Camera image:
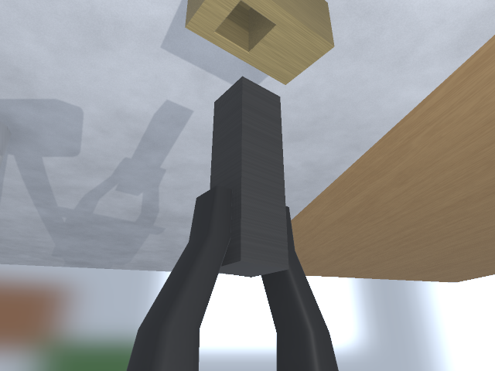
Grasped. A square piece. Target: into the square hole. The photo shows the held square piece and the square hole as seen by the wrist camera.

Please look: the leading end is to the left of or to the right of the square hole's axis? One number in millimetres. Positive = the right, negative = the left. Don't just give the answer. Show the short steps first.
Leading end at (246,99), square hole at (245,29)
Gap along the axis ≈ 43.0 mm
Pushed straight in, it lands at (246,27)
Its miss has a component of 1.5 px to the right
Scale that way ≈ 2.1 px/mm
Offset = 1.5 / 2.1 = 0.7 mm
Final answer: 0.7

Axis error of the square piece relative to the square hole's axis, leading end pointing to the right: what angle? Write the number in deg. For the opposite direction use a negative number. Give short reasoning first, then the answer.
Leading end at (246,99)
50 mm back along its center line: (246,210)
If it were straight, that would be at (247,210)
The difference has a component of 0.7 px to the left
At about 2.79 px/mm, that's 0.7 / 2.79 = 0.3 mm
Its tail end leans asin(0.3 / 50) = 0° that way
Final answer: 0

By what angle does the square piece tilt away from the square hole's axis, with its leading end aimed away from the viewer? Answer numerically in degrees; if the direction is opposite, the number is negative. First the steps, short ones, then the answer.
Leading end at (246,99)
50 mm back along its center line: (246,210)
If it were straight, that would be at (247,210)
The difference has a component of 0.2 px away from the viewer
At about 0.99 px/mm, that's 0.2 / 0.99 = 0.2 mm
Its tail end leans asin(0.2 / 50) = 0° that way
Final answer: 0
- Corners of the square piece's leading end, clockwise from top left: (214,102), (242,76), (280,96), (250,119)
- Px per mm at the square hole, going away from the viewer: 1.7
